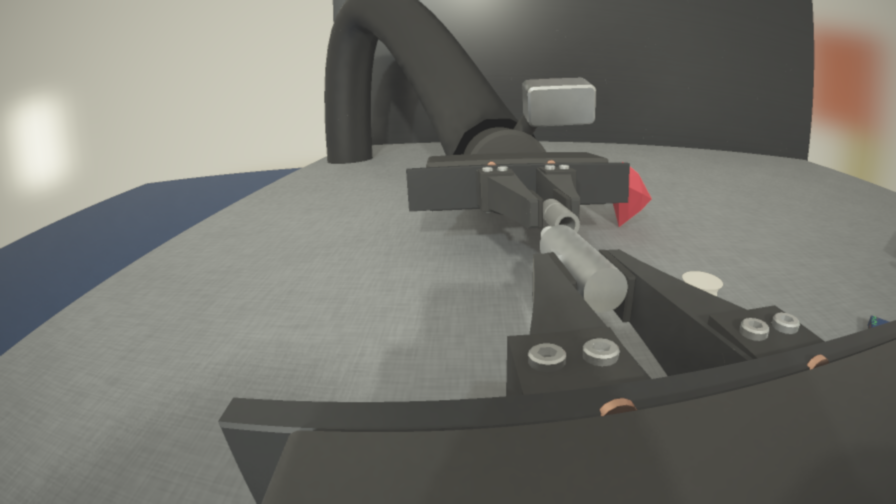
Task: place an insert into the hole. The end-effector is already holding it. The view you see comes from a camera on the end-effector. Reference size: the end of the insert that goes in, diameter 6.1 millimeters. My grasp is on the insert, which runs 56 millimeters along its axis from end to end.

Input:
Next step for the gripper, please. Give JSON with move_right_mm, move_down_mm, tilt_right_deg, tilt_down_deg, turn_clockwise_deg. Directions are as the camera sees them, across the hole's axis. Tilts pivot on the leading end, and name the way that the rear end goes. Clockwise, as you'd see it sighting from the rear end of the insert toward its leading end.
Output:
{"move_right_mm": 7.4, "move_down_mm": -2.8, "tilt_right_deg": 0, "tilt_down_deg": 3, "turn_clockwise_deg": 0}
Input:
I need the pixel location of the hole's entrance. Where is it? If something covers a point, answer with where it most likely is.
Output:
(567, 225)
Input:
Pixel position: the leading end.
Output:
(548, 234)
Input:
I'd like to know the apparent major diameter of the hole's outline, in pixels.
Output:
18
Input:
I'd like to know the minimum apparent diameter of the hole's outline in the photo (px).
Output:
16
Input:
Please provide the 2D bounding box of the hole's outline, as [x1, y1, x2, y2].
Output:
[558, 216, 575, 233]
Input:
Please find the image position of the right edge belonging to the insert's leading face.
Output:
(556, 234)
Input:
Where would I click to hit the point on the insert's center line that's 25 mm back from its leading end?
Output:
(568, 253)
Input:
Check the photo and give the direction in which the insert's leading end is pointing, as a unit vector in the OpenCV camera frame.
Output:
[-0.01, -0.27, 0.96]
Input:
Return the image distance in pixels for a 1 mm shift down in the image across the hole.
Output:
2.7
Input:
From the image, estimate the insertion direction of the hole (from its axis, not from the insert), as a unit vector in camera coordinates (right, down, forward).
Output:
[-0.02, -0.32, 0.95]
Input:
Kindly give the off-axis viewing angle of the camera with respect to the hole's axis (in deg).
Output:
22
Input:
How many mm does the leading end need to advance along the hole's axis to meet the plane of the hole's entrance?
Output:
2.5 mm
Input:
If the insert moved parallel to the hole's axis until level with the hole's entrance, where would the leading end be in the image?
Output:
(547, 232)
